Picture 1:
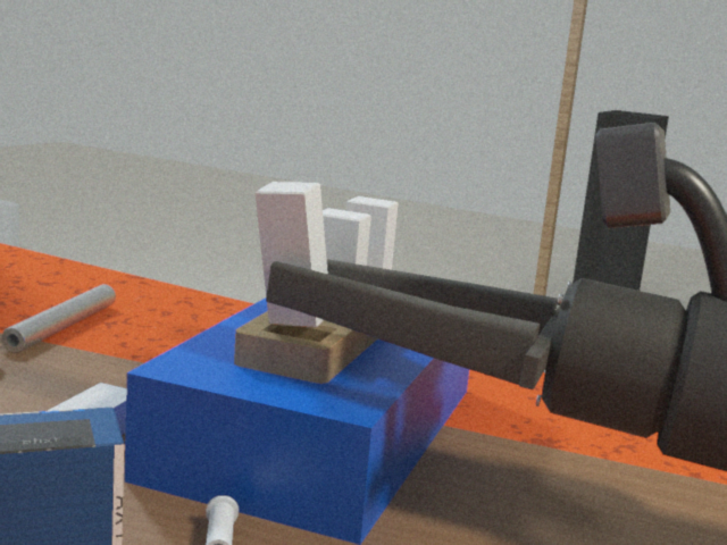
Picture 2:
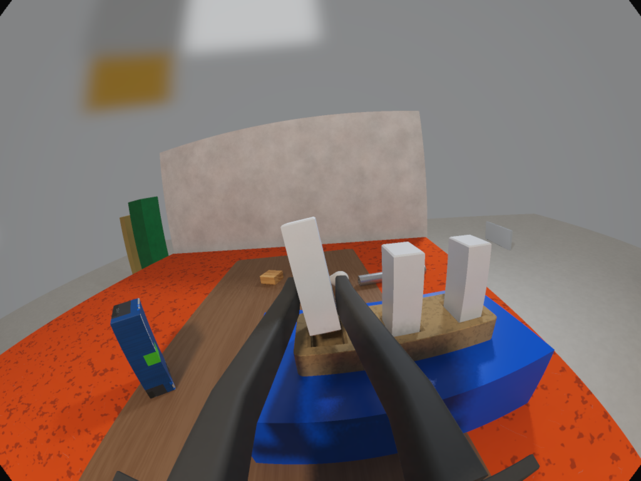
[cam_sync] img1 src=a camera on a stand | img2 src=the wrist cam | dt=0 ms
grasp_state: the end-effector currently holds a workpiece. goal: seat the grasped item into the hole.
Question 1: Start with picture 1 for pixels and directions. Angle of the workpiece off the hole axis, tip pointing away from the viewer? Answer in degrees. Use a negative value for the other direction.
5

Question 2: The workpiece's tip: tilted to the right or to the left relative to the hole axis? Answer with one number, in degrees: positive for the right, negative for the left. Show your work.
Tip at (300, 319)
50 mm back along its center line: (290, 218)
If it were straight, that would be at (307, 216)
The difference has a component of 16.9 px to the left
At about 2.17 px/mm, that's 16.9 / 2.17 = 7.8 mm
Its upper end leans asin(7.8 / 50) = 9° that way, so its tip points to the right
Answer: 9

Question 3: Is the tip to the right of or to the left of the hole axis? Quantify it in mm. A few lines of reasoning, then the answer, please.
Tip at (300, 319), hole at (299, 329)
Gap along the axis ≈ 5.2 mm
Pushed straight in, it lands at (299, 329)
Its miss has a component of 0.3 px to the left
Scale that way ≈ 2.09 px/mm
Offset = 0.3 / 2.09 = 0.1 mm
Answer: Left, 0.1 mm

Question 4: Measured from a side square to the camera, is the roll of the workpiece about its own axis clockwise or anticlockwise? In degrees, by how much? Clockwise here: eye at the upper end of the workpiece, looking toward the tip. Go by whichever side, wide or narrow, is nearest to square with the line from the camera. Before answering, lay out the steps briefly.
Across its tip, its midline runs from (278, 317) to (322, 321)
Square to the camera, that would run from (276, 321) to (324, 317)
So it's rolled about 25° clockwise
Answer: Clockwise, 25°
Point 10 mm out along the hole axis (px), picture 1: (301, 309)
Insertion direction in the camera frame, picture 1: [-0.09, 0.96, 0.25]
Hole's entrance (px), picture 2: (326, 331)
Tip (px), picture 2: (325, 324)
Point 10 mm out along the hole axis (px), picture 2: (325, 317)
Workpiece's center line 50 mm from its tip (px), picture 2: (305, 246)
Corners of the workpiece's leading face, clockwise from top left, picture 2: (312, 319), (337, 314), (339, 330), (311, 336)
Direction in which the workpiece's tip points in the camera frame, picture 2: [0.23, 0.97, 0.12]
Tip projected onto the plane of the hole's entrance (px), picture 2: (326, 331)
